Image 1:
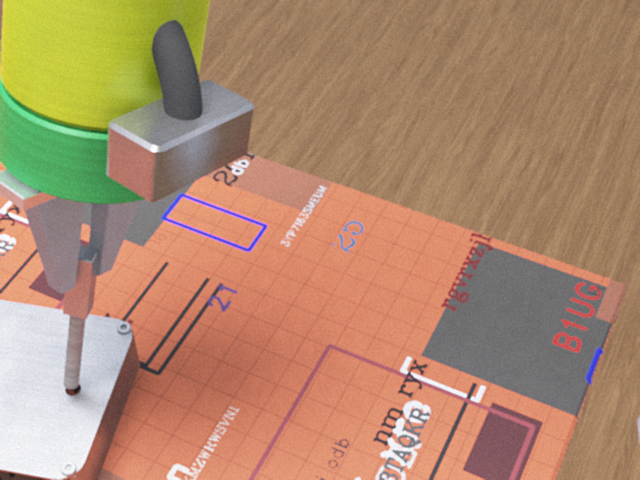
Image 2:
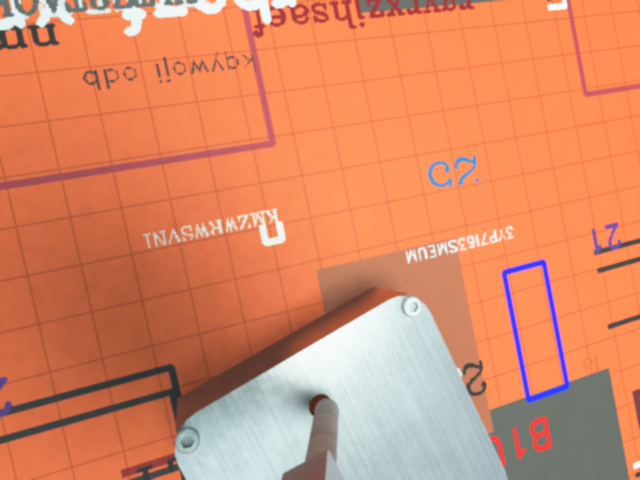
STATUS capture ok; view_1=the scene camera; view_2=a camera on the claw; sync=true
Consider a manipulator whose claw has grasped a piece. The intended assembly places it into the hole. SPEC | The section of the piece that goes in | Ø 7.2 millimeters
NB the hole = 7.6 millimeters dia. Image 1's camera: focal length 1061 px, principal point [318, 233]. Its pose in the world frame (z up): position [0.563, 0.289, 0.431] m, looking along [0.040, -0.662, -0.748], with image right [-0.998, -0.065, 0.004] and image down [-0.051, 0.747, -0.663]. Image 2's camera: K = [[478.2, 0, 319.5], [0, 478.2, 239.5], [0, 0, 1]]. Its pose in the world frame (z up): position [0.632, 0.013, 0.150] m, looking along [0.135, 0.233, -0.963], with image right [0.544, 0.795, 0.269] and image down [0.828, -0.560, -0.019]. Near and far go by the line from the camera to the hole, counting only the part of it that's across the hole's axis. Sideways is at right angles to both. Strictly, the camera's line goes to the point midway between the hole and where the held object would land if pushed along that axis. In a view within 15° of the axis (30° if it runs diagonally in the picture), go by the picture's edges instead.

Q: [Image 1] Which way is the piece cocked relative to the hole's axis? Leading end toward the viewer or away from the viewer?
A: Toward

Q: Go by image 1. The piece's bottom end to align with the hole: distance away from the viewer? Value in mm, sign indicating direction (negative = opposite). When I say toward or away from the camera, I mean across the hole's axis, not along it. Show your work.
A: Image 1: leading end at [71, 383], hole at [73, 389]
Image 2: leading end at [326, 410], hole at [320, 406]
Let g be the gap along the axis, d the offset away from image 1's camera, and s the offset to the right in image 1
s ≈ -0.2 mm
In image 1 it looks 2.7 mm out along the axis: 0.58 g + 0.82 d = 2.7
In image 2 it looks 0.6 mm across the axis (right is positive): -0.93 d - 0.36 s = 0.6
Solving: g = 5.5 mm, d = -0.6 mm
So: +0.6
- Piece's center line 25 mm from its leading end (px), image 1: [75, 343]
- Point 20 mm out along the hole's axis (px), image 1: [65, 365]
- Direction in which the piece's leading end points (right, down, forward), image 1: [-0.20, 0.82, 0.54]
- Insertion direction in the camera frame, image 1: [0.00, 0.66, 0.75]
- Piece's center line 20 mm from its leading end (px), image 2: [323, 436]
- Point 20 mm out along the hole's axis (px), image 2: [340, 429]
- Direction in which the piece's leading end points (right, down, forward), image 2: [0.06, 0.01, 1.00]
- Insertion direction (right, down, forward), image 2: [-0.27, 0.02, 0.96]
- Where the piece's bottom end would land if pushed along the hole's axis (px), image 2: [321, 404]
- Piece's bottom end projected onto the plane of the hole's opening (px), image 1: [73, 390]
